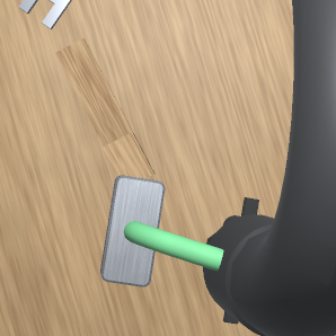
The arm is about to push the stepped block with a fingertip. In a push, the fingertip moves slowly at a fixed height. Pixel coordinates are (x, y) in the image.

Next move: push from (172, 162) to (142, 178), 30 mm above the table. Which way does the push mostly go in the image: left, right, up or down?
left

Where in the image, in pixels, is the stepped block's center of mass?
(113, 131)

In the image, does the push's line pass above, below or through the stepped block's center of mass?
Below it

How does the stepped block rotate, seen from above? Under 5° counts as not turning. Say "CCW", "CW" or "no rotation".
CW
